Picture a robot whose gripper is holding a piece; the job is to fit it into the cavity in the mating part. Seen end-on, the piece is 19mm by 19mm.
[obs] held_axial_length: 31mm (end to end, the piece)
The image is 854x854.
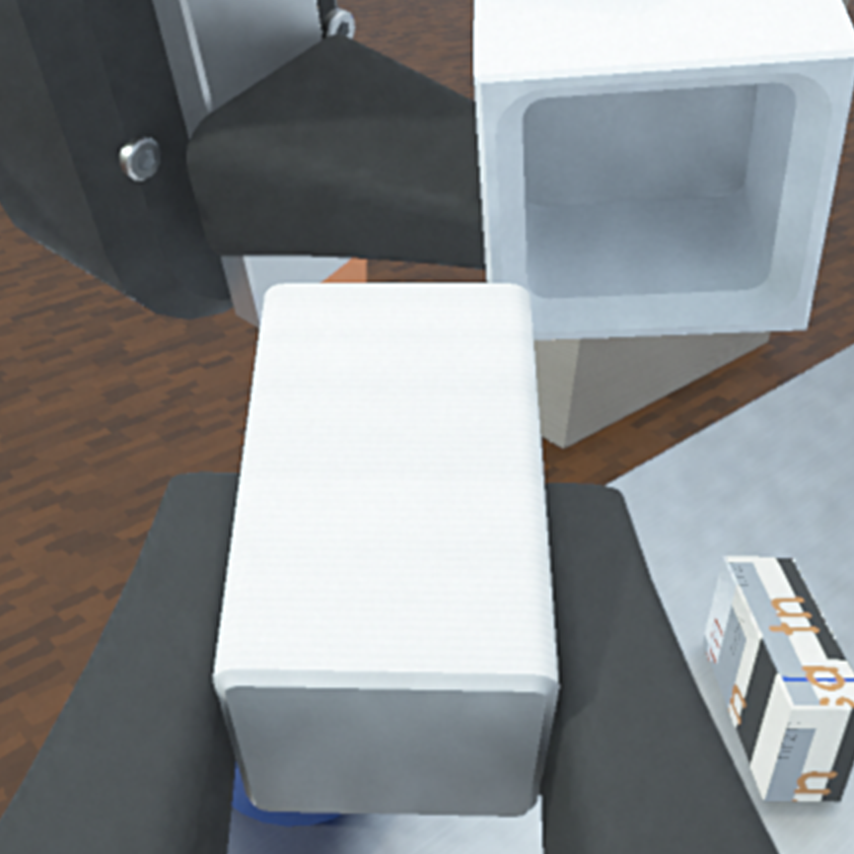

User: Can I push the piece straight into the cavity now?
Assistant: No. Tilt the piece's back end 3 degrees nearer to the camera, pivoting on its tip. Turn it 5 degrees anticlockwise, as seen from its back end. Move the piece 19.9 mm to the right and 5.8 mm nearer to the camera. Then slide it straight in.

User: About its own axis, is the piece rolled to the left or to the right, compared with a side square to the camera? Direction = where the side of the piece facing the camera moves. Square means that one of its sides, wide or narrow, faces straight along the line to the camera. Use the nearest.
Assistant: Left

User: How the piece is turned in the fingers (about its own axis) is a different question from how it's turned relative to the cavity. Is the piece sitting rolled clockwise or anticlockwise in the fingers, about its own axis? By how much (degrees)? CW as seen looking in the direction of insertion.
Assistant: 2 degrees anticlockwise

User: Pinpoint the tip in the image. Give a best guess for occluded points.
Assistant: [398, 367]

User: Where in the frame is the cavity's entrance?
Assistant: [654, 215]

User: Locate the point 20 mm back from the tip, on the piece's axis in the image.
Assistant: [392, 592]

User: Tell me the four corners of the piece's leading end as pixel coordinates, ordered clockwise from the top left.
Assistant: [274, 284], [520, 284], [507, 439], [294, 437]

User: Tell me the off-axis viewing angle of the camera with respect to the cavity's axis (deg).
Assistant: 38

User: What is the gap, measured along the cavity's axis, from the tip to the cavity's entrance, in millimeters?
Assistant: 9.6

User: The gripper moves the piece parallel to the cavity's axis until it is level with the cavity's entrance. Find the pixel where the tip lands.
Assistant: [404, 285]

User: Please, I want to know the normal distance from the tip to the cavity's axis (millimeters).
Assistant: 20.7
